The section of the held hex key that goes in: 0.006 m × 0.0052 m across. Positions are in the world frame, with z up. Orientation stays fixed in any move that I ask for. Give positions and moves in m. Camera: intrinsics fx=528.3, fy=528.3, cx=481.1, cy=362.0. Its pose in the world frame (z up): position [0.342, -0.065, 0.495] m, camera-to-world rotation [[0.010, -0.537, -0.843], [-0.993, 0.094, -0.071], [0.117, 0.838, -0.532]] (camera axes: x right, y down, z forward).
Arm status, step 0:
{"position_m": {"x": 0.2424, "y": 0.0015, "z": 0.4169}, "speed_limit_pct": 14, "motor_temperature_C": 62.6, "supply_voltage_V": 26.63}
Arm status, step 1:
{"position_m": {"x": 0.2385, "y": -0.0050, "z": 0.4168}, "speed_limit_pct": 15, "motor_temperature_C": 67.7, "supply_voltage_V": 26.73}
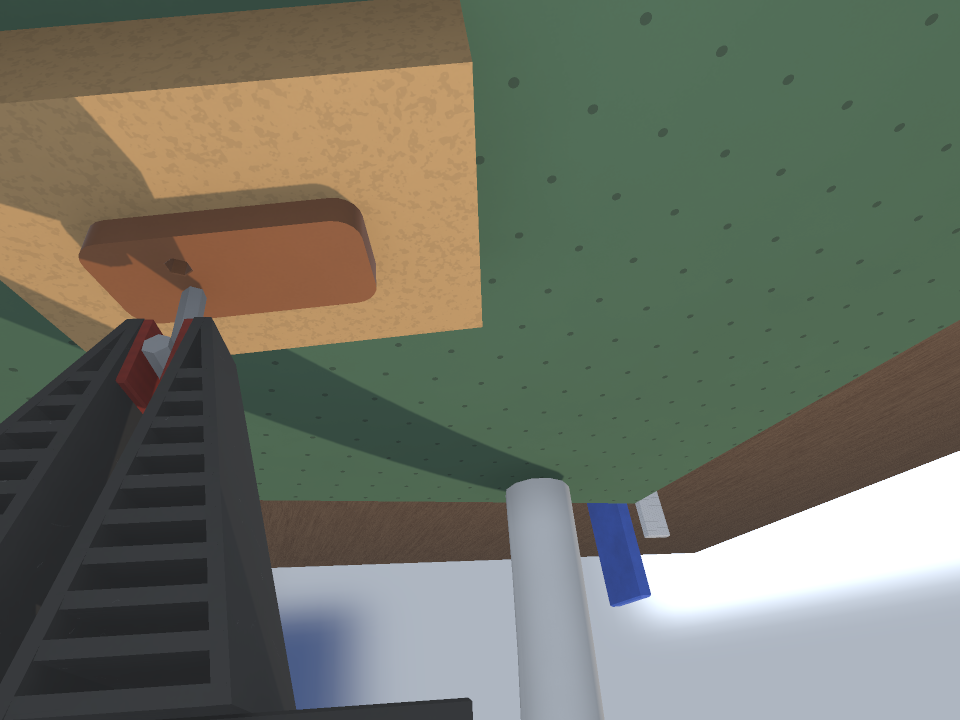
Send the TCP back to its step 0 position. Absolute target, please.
{"x": 0.2424, "y": 0.0015, "z": 0.4169}

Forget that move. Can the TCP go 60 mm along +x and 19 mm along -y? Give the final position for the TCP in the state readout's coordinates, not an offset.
{"x": 0.2985, "y": -0.0240, "z": 0.4168}
